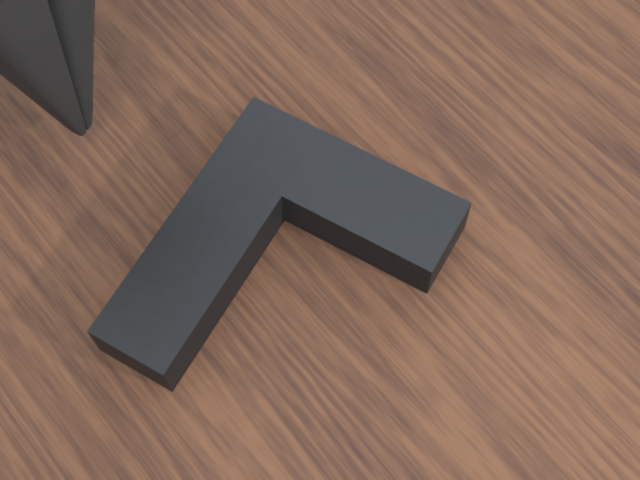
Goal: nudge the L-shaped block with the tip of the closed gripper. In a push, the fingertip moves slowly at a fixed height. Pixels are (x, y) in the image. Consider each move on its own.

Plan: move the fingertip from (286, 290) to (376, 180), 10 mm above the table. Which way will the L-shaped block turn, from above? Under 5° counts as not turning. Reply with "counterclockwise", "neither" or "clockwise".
counterclockwise

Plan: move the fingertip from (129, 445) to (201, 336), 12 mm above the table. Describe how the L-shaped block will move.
It slides along with almost no turn.

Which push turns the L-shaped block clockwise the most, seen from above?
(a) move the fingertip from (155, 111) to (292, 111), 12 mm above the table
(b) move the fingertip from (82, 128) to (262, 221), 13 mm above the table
(a)

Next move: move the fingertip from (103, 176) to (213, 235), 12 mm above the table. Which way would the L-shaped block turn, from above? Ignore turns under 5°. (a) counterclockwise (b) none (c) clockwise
a

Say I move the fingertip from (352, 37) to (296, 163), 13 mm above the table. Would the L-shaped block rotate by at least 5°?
No

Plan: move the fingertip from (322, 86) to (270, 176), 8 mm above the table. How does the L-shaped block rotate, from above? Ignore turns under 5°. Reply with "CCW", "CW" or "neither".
CCW
